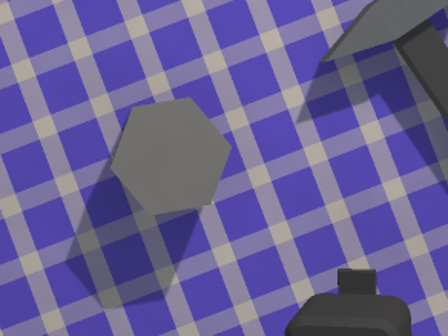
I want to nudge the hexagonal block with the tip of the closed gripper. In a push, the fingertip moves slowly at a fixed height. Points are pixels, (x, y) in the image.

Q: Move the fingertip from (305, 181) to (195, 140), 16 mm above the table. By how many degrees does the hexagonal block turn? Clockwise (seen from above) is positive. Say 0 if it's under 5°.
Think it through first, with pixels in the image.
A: In the image, it goes mostly left.
The center of mass is at (170, 154).
The push's line passes above the center of mass.
Pushing left, above the center of mass, turns it counterclockwise.
Answer: -23
